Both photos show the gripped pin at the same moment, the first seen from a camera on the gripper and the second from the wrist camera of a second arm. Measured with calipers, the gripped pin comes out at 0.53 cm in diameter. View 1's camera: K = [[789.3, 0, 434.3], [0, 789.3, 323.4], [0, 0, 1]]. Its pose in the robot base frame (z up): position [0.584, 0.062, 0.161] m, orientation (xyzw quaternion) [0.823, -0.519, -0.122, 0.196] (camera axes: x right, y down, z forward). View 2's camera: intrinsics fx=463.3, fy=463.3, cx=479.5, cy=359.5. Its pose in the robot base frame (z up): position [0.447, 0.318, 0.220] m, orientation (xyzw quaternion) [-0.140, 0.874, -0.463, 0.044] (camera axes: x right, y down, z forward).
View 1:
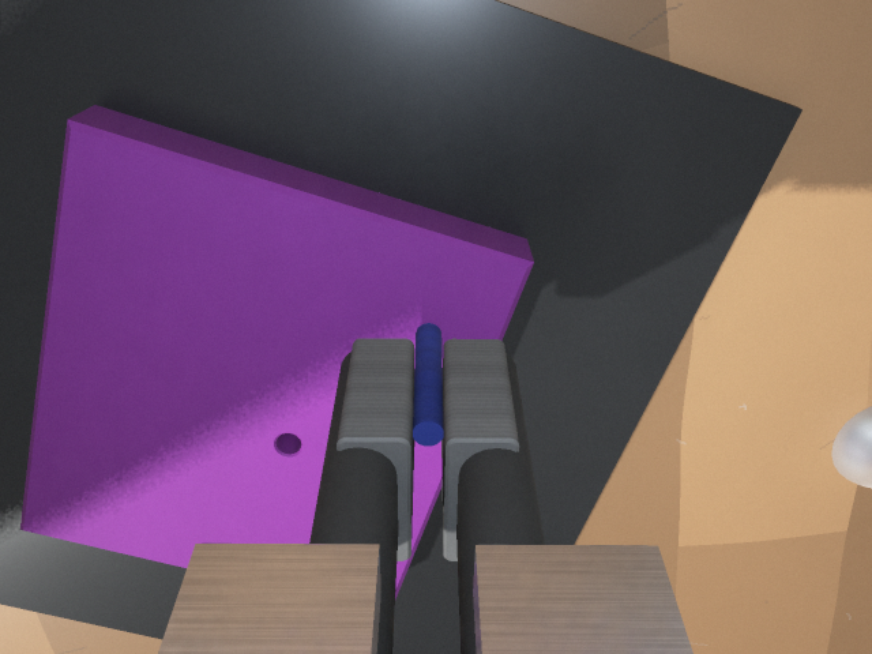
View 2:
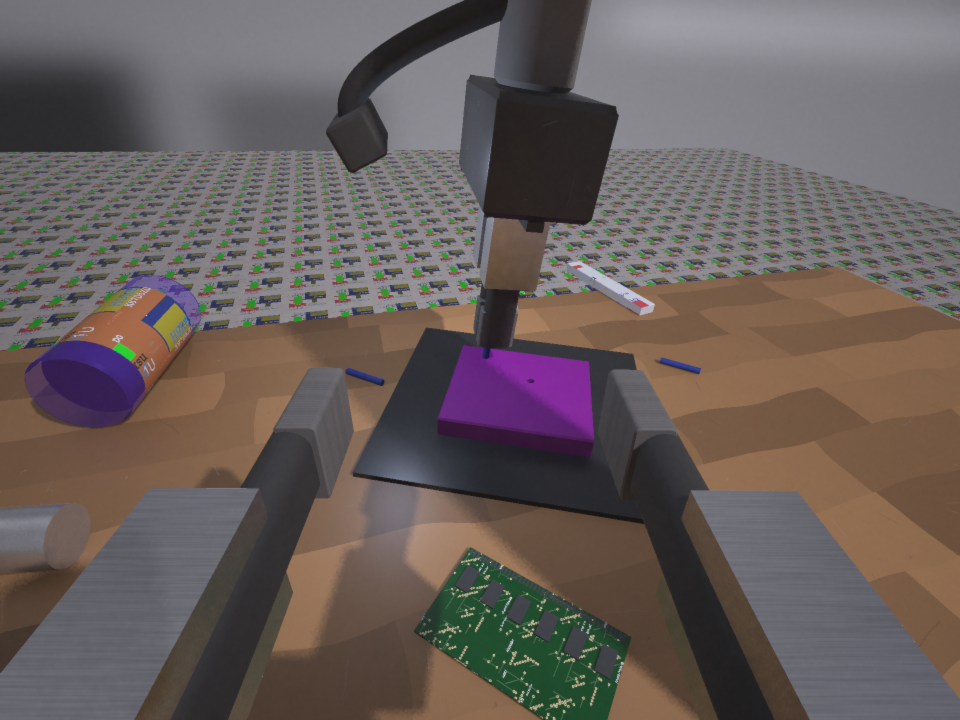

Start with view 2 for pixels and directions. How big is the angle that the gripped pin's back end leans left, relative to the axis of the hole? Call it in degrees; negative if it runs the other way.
-3
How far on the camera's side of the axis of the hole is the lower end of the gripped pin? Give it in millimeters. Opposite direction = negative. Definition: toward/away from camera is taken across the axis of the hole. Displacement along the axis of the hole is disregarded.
-22.4
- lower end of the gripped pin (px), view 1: (428, 334)
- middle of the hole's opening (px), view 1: (288, 444)
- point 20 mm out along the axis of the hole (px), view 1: (272, 504)
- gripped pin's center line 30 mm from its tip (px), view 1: (428, 425)
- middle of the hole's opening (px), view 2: (530, 380)
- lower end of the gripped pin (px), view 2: (485, 356)
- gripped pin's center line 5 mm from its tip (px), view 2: (486, 351)
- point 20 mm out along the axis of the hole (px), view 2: (533, 357)
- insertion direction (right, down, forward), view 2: [-0.05, 0.82, 0.57]
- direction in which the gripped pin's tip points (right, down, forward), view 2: [-0.11, 0.82, 0.56]
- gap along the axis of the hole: 1.2 mm
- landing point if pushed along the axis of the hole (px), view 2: (485, 358)
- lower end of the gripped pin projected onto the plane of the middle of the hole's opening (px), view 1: (428, 331)
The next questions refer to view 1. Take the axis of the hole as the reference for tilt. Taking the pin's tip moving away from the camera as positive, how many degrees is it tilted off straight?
-3°
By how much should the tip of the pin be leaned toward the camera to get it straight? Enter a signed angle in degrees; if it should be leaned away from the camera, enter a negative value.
-3°
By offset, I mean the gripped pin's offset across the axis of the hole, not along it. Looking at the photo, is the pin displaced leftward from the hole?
No
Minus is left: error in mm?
25.3 mm
